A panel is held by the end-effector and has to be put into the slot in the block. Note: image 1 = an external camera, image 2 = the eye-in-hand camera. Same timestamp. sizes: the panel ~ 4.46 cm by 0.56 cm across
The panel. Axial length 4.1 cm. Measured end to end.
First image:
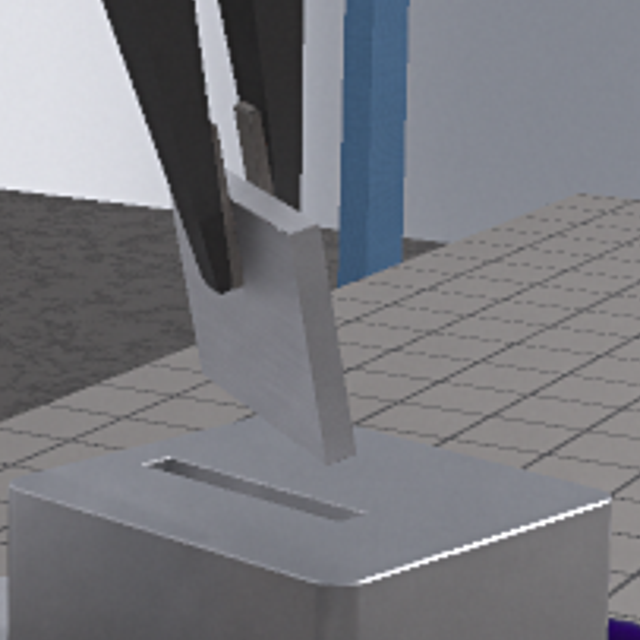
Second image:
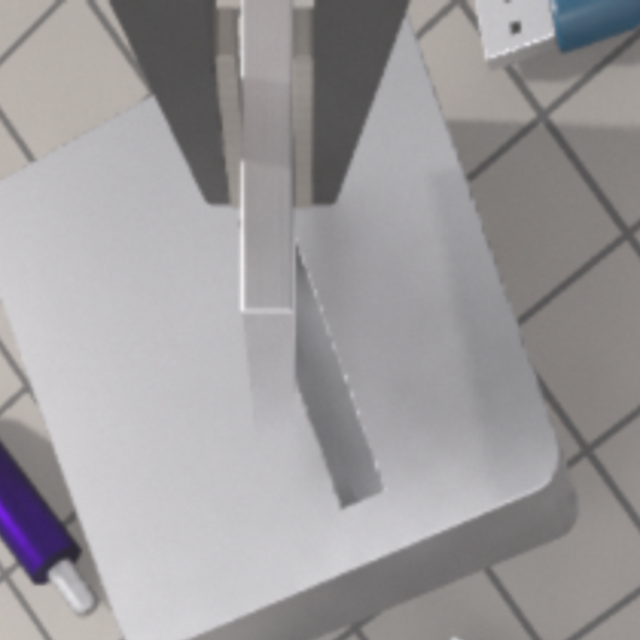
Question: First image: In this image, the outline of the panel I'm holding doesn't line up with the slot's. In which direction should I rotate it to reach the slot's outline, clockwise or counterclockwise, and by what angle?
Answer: Counterclockwise, 19.6°.
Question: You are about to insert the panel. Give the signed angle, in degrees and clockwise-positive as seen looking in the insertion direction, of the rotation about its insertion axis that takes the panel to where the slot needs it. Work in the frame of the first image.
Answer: -19.6°
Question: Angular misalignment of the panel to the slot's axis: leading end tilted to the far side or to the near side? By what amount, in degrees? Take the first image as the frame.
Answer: 12.8 degrees to the far side
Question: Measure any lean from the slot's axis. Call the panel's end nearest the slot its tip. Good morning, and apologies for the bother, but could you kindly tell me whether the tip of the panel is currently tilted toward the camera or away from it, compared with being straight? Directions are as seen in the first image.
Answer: Away
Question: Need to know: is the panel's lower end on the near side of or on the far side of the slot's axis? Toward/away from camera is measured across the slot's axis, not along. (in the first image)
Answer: Near side
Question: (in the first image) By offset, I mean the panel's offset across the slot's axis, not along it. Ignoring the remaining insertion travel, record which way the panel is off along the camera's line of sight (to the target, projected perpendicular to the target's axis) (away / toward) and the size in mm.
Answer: Toward, 4.6 mm
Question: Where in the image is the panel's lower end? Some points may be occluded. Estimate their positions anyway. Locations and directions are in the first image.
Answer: x=276, y=413
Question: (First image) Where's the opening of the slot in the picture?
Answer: x=251, y=487
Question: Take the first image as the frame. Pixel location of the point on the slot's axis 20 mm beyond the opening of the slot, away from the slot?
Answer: x=254, y=372
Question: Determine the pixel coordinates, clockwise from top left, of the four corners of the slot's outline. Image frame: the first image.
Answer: x=142, y=464, x=170, y=457, x=367, y=512, x=339, y=521
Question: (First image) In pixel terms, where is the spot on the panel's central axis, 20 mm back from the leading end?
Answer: x=258, y=305
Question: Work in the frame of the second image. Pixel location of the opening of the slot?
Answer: x=311, y=354
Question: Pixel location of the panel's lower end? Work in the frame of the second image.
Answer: x=275, y=282
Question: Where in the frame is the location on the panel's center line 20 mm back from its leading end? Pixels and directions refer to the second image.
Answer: x=272, y=208
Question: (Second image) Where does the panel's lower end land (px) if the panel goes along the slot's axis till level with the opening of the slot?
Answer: x=301, y=314
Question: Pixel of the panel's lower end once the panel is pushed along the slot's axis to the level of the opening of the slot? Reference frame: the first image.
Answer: x=274, y=496
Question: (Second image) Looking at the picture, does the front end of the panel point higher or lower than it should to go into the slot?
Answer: lower
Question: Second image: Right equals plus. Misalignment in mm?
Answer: -1.5 mm
